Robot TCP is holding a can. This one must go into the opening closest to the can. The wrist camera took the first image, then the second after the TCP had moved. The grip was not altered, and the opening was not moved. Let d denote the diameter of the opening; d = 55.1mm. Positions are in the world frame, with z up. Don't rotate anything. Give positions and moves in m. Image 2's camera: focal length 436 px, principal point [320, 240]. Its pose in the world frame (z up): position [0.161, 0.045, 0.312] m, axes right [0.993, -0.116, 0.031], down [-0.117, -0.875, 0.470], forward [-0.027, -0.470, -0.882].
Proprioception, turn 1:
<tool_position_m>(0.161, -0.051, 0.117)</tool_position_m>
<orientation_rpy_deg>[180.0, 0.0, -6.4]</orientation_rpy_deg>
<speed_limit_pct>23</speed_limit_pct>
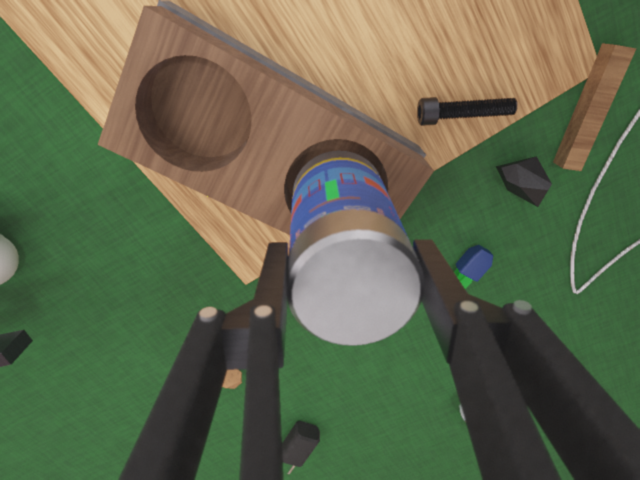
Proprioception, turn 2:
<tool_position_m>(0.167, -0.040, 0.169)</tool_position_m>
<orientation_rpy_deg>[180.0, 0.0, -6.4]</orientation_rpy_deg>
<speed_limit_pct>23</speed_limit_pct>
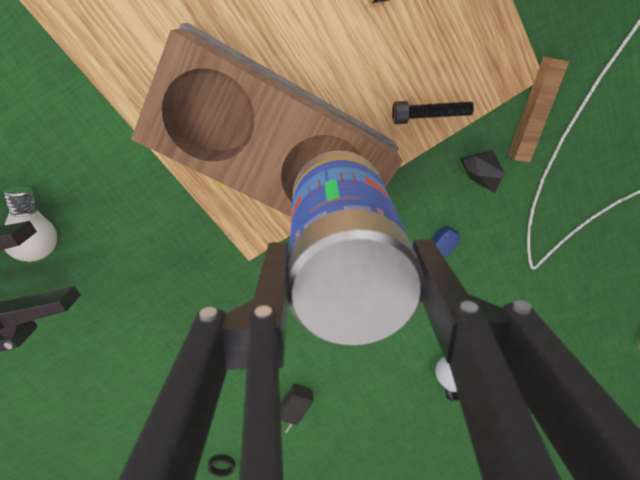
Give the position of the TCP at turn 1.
(0.161, -0.051, 0.117)
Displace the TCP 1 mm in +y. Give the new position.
(0.167, -0.039, 0.169)
